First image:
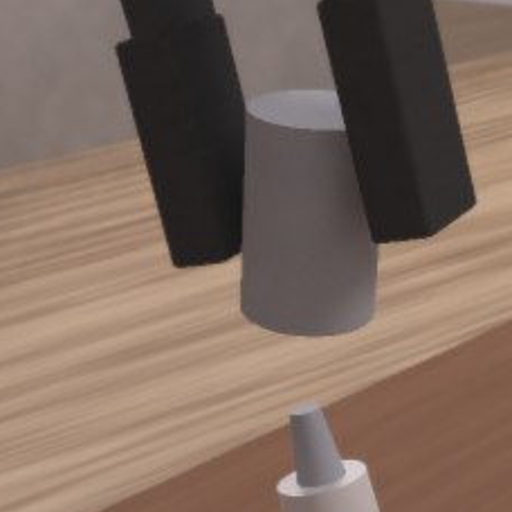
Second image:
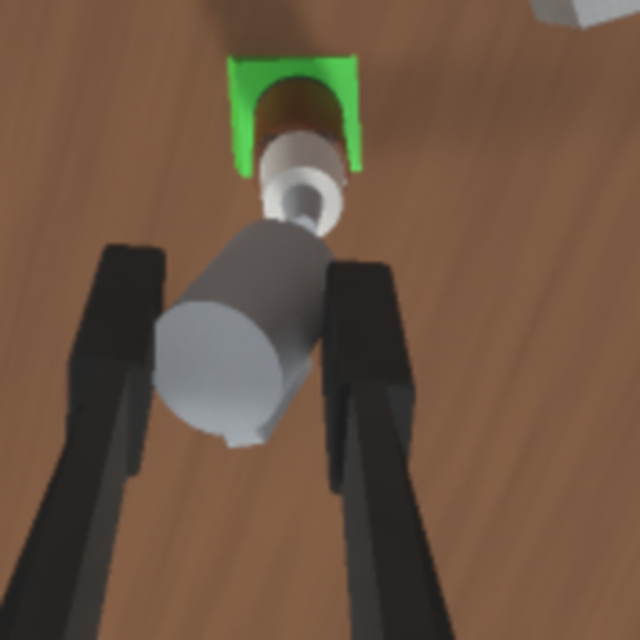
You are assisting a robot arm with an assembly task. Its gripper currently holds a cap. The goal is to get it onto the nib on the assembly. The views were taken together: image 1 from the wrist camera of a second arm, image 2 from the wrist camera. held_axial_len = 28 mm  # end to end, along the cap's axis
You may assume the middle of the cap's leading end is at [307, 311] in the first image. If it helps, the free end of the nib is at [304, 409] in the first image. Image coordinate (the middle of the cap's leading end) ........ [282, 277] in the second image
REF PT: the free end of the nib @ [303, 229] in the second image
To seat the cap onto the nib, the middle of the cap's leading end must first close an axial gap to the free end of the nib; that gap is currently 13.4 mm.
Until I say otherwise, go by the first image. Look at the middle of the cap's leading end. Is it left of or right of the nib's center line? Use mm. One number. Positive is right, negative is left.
3.7
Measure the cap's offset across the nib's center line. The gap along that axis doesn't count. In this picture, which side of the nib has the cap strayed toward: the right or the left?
It has strayed toward the right.
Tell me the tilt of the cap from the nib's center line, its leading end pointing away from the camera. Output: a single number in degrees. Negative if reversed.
10
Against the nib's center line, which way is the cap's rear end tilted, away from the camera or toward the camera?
toward
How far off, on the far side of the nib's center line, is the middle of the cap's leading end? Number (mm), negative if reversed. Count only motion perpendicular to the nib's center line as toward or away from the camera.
-0.2
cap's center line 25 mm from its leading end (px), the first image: [315, 133]
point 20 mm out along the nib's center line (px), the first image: [269, 271]
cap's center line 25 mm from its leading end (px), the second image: [222, 356]
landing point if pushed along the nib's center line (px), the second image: [282, 238]
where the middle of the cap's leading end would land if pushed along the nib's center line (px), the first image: [330, 403]
